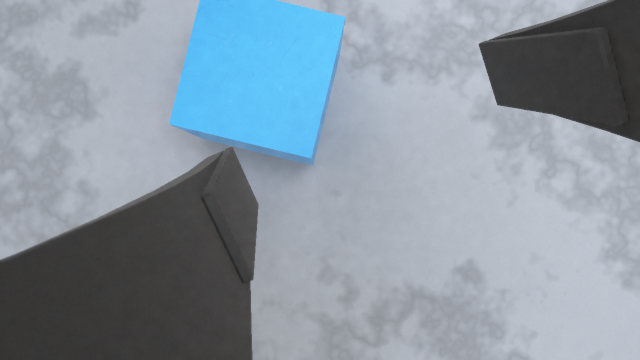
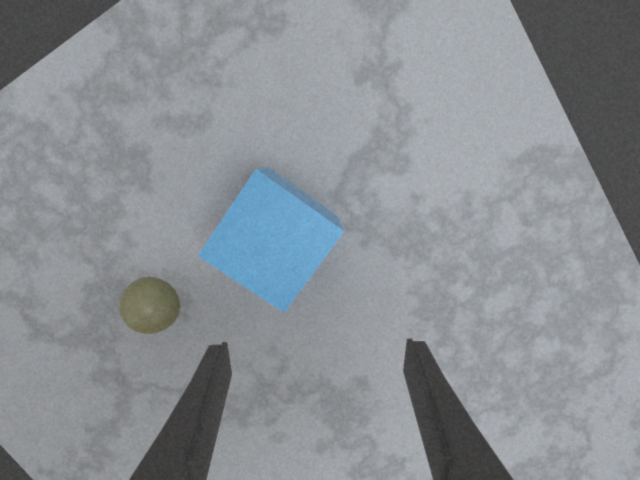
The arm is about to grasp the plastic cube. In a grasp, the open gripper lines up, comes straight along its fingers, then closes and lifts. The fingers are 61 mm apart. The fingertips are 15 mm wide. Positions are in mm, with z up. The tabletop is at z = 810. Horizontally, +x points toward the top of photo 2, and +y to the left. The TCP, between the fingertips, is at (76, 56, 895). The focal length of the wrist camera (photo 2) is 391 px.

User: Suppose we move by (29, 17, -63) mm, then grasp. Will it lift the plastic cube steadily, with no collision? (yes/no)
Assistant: no

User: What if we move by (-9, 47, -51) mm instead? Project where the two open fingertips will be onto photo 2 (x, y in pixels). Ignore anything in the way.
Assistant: (155, 322) and (282, 320)

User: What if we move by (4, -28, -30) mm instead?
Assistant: (310, 313) and (453, 310)

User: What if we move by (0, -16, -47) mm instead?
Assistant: (284, 308) and (415, 305)

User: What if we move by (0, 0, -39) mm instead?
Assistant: (248, 315) and (385, 312)

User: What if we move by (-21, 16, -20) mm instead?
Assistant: (203, 381) and (352, 378)

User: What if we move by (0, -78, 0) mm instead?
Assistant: (451, 356) and (623, 353)

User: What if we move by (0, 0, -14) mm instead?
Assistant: (237, 339) and (396, 336)
